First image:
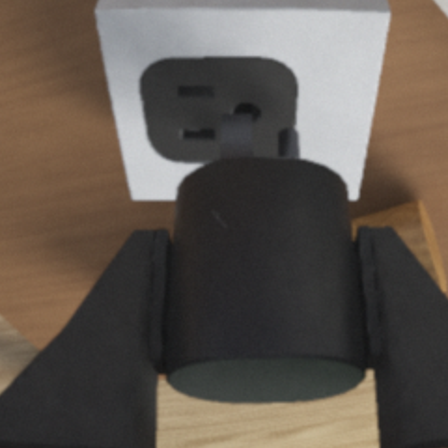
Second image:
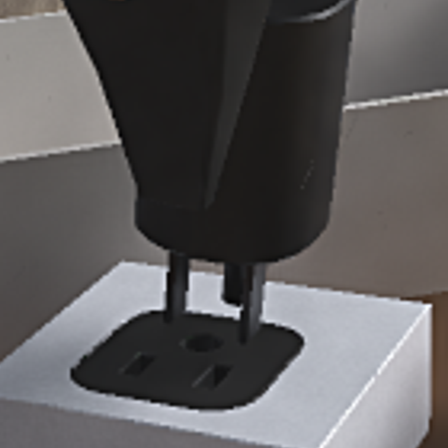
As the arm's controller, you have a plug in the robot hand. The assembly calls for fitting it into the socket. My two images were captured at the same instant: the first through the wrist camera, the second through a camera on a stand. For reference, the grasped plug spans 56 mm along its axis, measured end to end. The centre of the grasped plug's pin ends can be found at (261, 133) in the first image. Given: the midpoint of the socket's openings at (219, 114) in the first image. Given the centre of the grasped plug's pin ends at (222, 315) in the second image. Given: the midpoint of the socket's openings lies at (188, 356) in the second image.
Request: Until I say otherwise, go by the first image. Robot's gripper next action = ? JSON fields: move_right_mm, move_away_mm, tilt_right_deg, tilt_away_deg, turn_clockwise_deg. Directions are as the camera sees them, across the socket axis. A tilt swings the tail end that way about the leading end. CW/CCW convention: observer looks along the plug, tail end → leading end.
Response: {"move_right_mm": -9.4, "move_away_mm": -2.0, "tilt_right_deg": 0, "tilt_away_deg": -7, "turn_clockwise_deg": 1}
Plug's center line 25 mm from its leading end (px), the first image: (262, 232)
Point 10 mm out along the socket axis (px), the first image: (217, 146)
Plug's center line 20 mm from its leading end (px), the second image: (233, 202)
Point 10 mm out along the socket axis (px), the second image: (186, 299)
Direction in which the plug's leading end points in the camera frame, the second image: [-0.04, 0.93, 0.37]
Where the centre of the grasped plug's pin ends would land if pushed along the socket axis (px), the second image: (223, 336)
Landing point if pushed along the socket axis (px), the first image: (261, 121)
